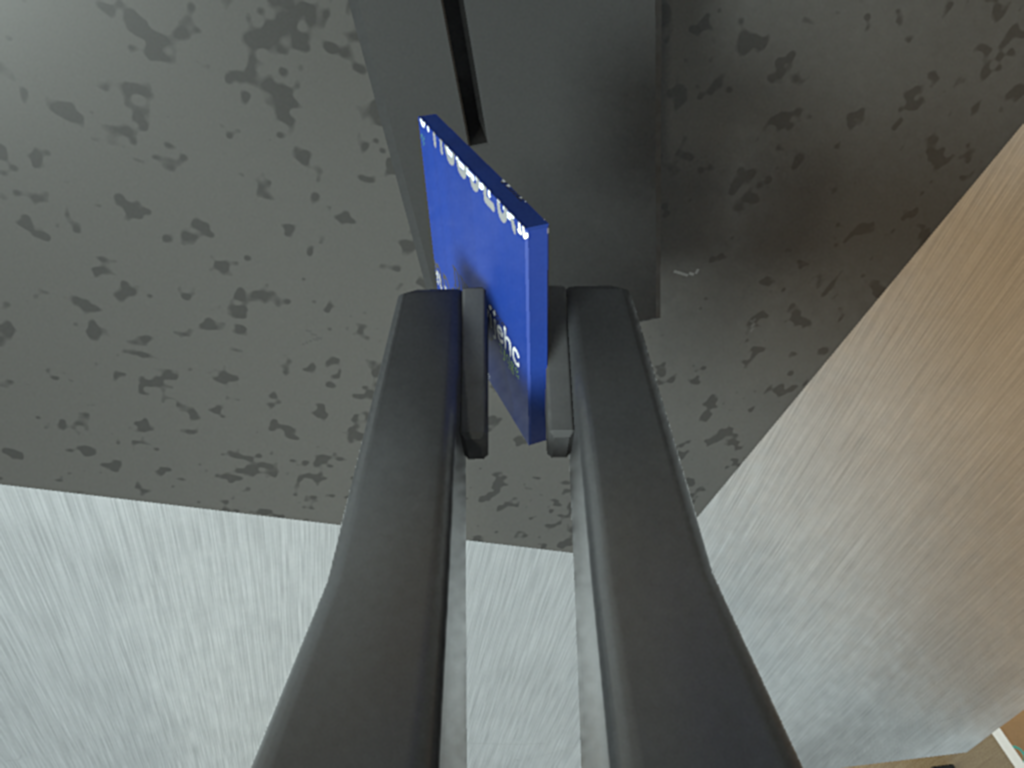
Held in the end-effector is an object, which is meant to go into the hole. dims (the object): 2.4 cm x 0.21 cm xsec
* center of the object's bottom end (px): (436, 212)
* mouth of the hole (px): (466, 72)
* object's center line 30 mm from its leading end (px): (529, 337)
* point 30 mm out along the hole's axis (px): (490, 136)
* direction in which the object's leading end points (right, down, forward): [-0.37, -0.57, 0.73]
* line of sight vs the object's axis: 27.8 degrees
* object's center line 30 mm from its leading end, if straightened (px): (462, 357)
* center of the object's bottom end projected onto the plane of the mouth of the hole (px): (418, 105)
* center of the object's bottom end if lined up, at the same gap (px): (503, 170)
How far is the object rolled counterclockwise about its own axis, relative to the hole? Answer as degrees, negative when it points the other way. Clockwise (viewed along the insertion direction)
-7.0
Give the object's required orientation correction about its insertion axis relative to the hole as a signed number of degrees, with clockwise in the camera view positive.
-7.0°
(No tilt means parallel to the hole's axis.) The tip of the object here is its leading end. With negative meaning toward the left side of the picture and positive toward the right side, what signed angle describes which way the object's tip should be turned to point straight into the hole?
+12.6°
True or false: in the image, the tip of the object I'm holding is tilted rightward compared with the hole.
False
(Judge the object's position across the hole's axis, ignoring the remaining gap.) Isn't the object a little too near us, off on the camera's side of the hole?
No
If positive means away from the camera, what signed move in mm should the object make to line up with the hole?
-3 mm
